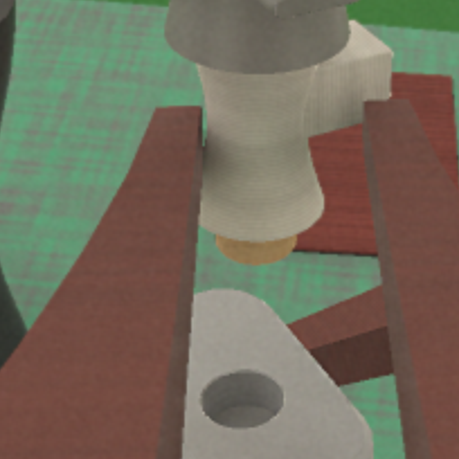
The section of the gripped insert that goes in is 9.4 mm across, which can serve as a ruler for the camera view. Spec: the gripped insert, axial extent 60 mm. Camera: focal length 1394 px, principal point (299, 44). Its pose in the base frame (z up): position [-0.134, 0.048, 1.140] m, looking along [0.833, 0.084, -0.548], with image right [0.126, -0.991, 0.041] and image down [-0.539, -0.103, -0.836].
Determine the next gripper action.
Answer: Tilt the gripped insert's rear end 2° left, pivoting on its leading end. Move the gripped insert 2.4 mm left and 4.6 mm toward the camera. Then guide it straight in.

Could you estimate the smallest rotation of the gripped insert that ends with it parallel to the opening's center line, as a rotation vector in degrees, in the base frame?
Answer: [-2, 0, 0]

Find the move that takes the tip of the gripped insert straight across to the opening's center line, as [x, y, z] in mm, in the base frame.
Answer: [-4.9, 1.5, 0.3]

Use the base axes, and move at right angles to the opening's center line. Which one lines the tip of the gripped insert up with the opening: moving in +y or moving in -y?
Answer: +y

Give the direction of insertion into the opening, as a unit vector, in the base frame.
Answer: [-0.09, -0.07, -0.99]
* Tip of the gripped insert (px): (255, 241)
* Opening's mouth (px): (242, 398)
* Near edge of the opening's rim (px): (243, 427)
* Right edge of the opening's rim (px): (283, 395)
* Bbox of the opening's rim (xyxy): [201, 370, 283, 427]
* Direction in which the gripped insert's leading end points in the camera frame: [-0.02, 0.89, 0.46]
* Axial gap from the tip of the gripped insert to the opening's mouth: 19.2 mm
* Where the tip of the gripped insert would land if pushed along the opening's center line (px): (261, 371)
